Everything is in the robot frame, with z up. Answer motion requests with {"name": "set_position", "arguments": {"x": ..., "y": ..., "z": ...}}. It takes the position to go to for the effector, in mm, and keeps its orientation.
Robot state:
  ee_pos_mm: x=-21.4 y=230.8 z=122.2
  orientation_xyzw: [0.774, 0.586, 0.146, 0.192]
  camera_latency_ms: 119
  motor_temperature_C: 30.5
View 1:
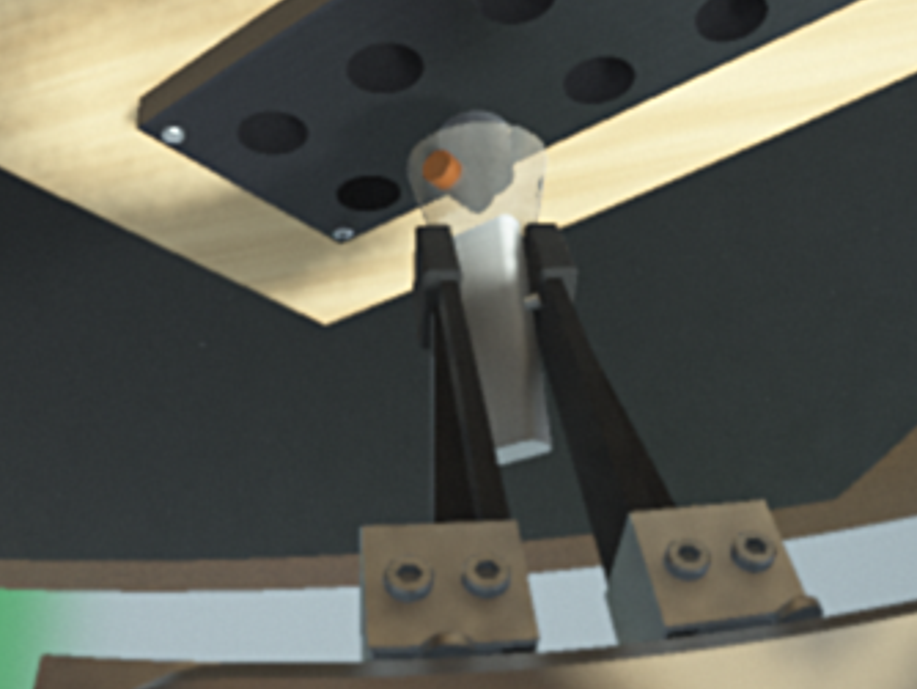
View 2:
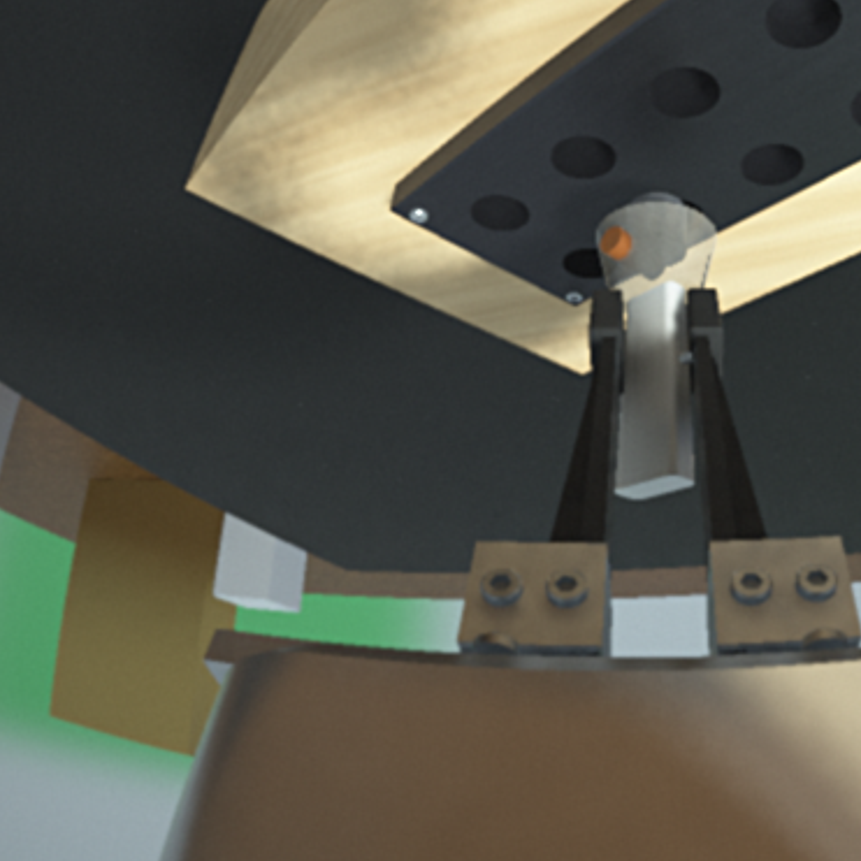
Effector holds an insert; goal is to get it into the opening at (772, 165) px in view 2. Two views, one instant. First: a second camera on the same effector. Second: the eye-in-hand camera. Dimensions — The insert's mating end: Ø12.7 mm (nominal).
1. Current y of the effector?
230.8 mm
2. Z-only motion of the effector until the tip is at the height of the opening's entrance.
{"name": "set_position", "arguments": {"x": -21.4, "y": 230.8, "z": 110.7}}
